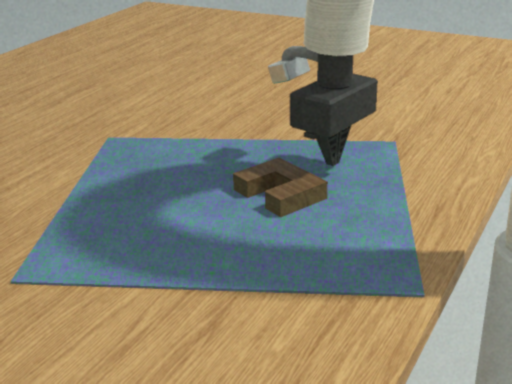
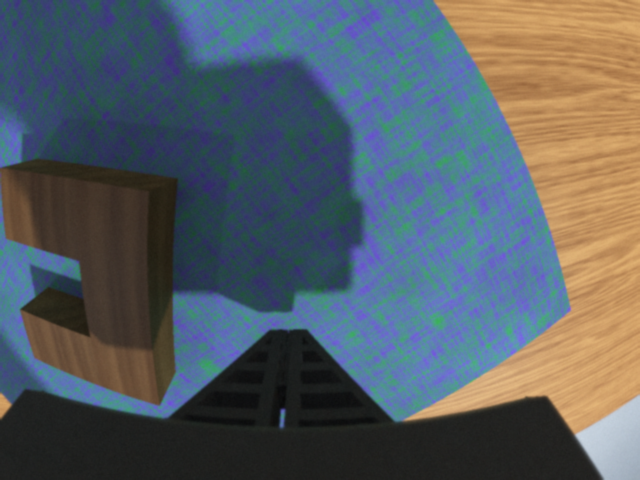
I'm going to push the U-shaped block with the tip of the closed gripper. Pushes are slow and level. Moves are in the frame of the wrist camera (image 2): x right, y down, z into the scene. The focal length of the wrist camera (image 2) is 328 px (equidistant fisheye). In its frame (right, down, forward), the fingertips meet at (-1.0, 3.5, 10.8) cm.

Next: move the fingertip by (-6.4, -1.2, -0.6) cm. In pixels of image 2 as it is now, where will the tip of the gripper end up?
(116, 301)

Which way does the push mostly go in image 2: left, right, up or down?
left

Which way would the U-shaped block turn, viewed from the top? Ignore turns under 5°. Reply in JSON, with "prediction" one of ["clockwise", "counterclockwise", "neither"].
{"prediction": "neither"}
